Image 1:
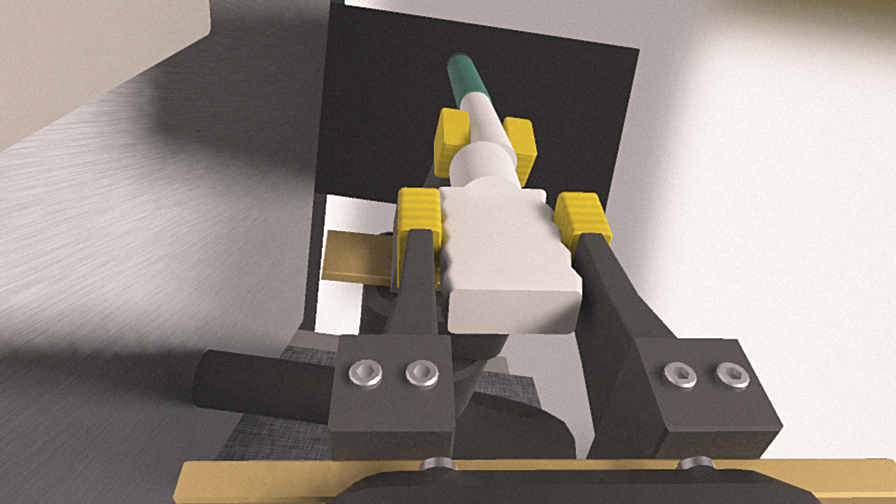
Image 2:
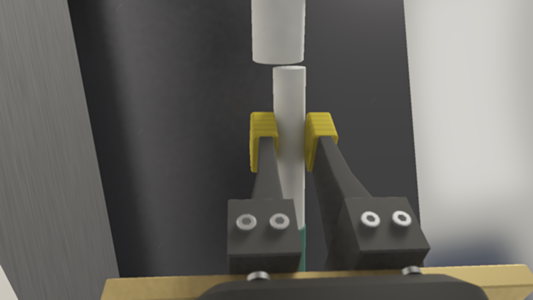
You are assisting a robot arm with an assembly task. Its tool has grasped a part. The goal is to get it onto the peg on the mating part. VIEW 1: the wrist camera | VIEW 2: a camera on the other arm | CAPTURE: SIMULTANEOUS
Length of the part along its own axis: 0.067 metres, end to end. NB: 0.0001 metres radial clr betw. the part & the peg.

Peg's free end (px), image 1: (496, 162)
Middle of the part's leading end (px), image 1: (481, 171)
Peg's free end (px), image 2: (289, 67)
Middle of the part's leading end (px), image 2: (278, 60)
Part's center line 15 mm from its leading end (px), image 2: (278, 17)
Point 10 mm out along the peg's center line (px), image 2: (289, 40)
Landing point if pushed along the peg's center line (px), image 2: (278, 68)
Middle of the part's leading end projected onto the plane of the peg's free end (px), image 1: (480, 167)
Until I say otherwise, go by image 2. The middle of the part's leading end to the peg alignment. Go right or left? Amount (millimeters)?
Right, 4.2 mm
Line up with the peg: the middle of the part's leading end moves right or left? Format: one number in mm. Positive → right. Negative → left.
4.2
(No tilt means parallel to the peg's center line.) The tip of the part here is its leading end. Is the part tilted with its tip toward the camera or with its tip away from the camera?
It's tilted 5° with its tip away from the camera.
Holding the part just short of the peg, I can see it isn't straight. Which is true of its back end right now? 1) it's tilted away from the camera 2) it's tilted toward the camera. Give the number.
2
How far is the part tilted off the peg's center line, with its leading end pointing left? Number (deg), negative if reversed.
1
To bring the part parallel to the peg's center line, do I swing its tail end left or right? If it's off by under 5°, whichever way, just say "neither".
neither
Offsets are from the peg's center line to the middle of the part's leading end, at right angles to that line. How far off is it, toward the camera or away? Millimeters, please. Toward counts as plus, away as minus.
+2.8 mm
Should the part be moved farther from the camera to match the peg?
Yes
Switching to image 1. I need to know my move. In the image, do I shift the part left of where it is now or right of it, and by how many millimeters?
Right of it, 5.0 mm
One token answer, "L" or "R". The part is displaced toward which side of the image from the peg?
L
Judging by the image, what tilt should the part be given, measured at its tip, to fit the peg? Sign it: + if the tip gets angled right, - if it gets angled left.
-2°
